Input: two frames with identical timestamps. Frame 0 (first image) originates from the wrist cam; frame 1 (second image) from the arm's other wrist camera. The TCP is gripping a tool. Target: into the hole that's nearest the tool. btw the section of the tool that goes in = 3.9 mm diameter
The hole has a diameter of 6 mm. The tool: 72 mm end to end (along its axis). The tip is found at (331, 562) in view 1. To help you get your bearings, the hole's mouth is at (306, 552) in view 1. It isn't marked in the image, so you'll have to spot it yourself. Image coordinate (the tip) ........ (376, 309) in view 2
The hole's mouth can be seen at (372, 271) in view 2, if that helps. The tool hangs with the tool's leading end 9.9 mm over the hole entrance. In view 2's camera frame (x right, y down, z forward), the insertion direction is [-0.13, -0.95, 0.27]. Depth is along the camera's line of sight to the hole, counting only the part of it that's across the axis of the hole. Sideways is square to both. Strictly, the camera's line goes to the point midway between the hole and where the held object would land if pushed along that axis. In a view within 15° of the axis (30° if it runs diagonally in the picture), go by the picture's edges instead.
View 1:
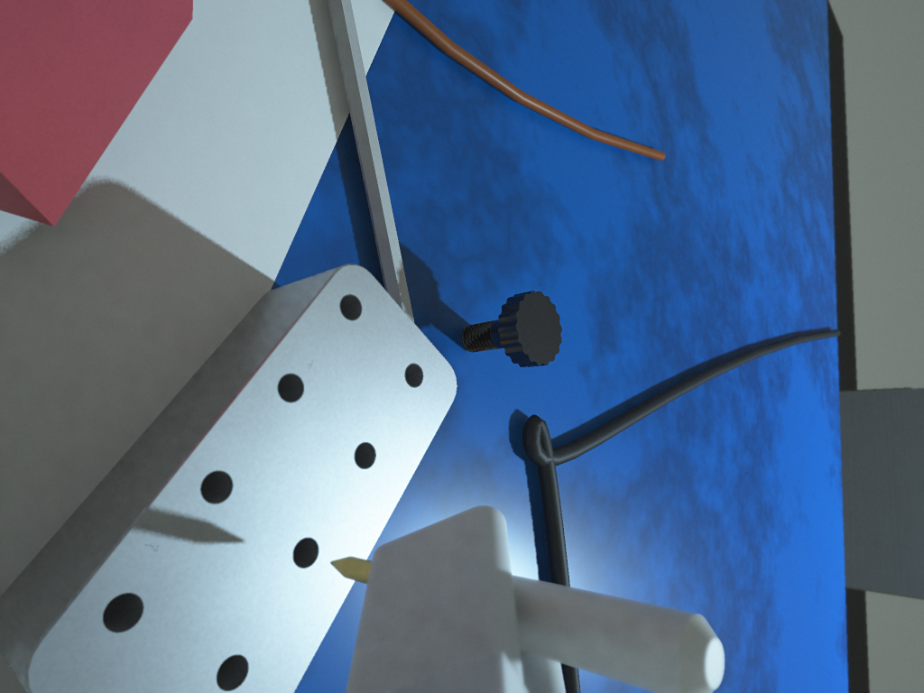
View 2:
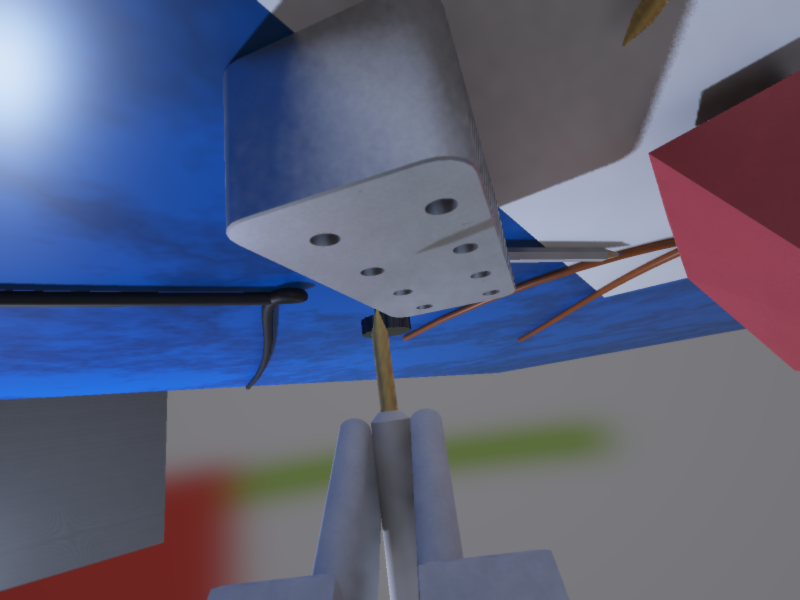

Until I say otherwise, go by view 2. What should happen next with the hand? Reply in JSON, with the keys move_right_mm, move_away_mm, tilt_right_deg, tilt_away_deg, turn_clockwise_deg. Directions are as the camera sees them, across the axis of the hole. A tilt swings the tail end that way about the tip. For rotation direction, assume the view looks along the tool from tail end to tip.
{"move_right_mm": 0.1, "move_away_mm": 0.6, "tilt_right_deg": 0, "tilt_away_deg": 0, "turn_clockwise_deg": 0}
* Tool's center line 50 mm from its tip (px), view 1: (545, 618)
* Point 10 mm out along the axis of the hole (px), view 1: (333, 560)
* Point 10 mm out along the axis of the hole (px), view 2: (377, 310)
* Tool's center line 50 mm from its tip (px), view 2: (405, 544)
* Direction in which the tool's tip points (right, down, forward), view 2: [-0.13, -0.95, 0.27]
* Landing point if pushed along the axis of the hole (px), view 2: (372, 271)
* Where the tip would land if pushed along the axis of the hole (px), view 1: (303, 555)
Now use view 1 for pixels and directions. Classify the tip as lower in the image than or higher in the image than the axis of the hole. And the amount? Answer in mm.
Lower, 0.5 mm
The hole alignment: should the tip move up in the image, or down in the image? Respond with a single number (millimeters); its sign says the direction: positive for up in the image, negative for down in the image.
0.5
